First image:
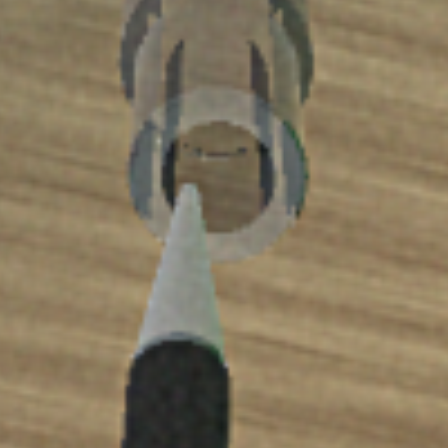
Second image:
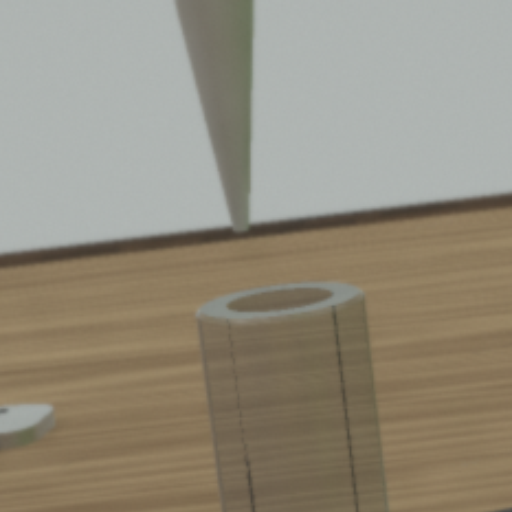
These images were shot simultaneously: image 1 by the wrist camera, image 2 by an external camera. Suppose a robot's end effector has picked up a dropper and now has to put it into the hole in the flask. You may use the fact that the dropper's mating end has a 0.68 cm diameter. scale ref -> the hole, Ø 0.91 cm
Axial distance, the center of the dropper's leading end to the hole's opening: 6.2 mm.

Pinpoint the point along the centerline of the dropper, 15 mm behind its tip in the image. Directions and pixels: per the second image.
(221, 56)
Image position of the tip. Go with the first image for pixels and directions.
(189, 191)
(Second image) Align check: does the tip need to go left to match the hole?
no
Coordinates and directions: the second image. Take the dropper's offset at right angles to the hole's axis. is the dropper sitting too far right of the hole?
no
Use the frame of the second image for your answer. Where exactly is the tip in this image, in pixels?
(241, 228)
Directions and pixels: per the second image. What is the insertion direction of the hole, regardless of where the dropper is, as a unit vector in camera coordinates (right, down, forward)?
[0.12, 0.96, 0.27]
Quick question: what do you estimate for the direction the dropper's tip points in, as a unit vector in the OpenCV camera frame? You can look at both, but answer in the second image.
[0.11, 0.89, 0.45]
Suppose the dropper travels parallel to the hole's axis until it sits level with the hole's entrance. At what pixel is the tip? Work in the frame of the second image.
(250, 301)
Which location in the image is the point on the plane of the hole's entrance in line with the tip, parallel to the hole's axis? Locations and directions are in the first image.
(189, 158)
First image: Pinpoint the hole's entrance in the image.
(217, 177)
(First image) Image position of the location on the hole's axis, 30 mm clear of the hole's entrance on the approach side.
(220, 359)
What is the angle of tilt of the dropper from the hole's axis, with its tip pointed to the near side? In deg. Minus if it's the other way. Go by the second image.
-11
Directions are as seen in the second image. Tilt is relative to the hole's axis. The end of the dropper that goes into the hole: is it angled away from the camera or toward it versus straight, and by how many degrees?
Away from the camera, 11°
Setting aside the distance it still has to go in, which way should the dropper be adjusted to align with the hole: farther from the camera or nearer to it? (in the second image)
Nearer
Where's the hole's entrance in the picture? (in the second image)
(279, 299)
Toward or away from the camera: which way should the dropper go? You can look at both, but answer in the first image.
Away from the camera
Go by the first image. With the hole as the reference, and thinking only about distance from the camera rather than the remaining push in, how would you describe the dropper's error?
Closer to the camera than the target
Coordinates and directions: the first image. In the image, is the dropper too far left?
Yes
